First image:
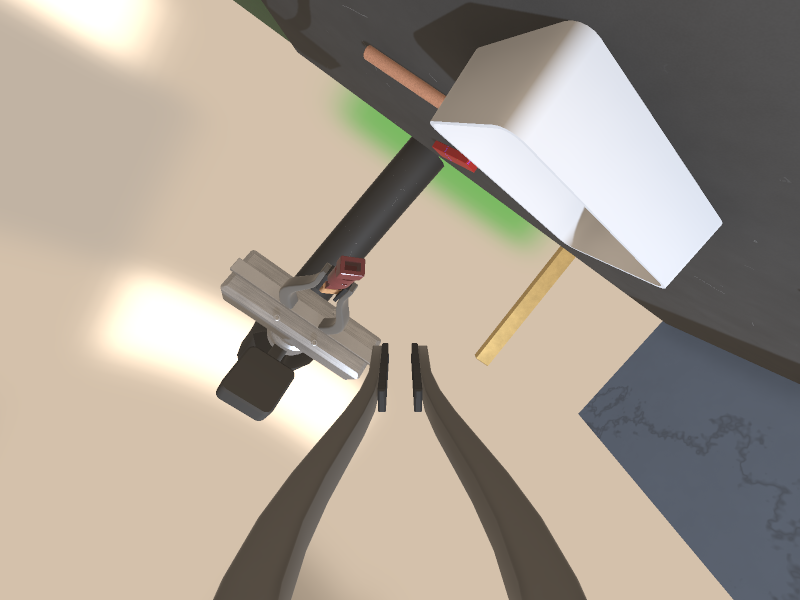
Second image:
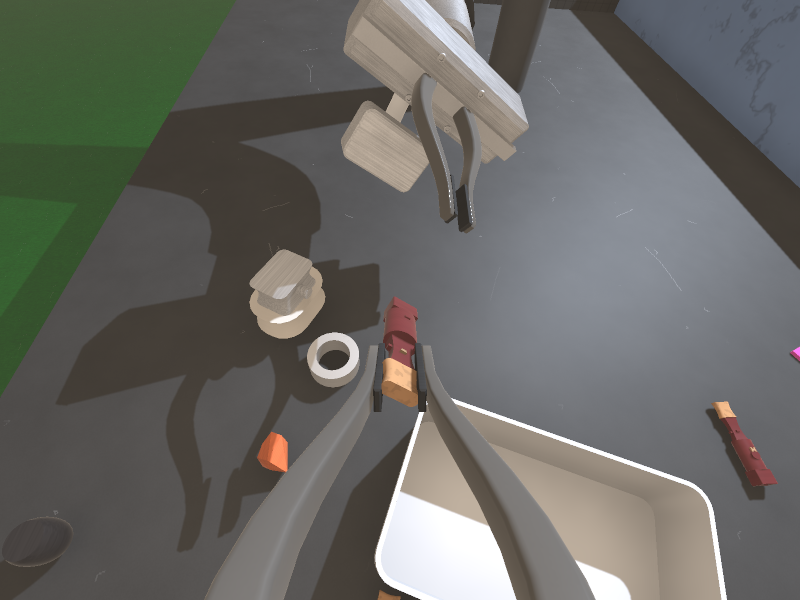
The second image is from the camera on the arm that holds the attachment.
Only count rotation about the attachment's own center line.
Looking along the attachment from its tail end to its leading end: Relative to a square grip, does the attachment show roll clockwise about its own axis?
yes

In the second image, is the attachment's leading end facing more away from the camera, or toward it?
away

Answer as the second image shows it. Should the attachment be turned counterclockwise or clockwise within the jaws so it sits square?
counterclockwise
